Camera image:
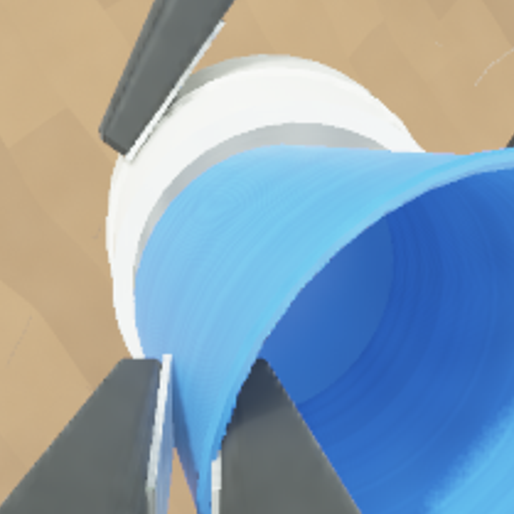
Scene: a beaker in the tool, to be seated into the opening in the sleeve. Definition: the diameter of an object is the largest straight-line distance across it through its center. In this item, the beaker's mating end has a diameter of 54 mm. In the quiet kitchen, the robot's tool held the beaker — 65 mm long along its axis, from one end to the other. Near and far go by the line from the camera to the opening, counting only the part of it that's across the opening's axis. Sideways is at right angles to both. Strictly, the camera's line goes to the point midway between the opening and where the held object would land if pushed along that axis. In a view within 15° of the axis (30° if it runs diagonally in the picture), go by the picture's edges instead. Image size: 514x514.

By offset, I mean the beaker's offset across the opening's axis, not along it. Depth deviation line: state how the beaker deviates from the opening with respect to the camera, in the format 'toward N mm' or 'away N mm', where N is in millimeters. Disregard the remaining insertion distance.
toward 6.1 mm
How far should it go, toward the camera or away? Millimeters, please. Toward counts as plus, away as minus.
-6.1 mm
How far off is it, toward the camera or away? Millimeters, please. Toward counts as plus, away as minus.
+6.1 mm
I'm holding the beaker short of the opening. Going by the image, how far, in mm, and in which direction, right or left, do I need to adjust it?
4.4 mm, right
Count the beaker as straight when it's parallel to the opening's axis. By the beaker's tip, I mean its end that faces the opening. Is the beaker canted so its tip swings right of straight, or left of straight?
Left
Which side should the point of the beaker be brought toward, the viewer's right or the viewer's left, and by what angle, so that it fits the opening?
The viewer's right, 17°
